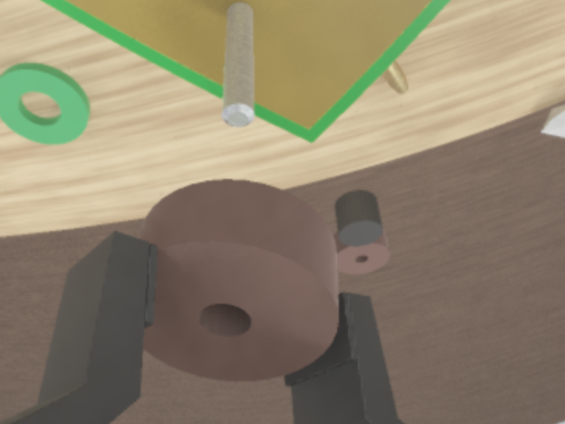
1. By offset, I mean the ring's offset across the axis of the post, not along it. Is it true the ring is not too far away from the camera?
No
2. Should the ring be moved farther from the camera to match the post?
No
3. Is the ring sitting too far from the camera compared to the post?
Yes
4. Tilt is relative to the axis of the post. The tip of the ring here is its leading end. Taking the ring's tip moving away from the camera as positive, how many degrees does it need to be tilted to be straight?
-12°
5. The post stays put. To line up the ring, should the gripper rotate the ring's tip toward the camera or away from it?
Rotate the tip 12° toward the camera.
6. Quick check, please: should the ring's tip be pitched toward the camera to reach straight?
Yes
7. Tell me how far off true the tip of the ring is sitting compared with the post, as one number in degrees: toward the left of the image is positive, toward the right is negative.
-6°
